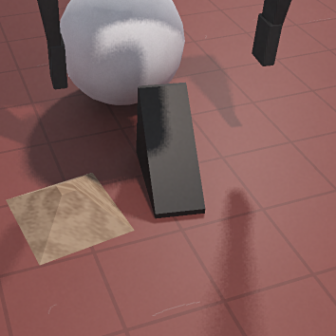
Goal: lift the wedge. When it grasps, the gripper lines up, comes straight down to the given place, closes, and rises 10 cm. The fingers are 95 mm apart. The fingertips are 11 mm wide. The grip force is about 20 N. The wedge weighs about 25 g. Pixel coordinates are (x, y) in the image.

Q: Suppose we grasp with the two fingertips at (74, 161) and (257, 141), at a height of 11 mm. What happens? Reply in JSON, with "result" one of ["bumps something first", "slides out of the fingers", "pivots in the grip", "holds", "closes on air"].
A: {"result": "holds"}
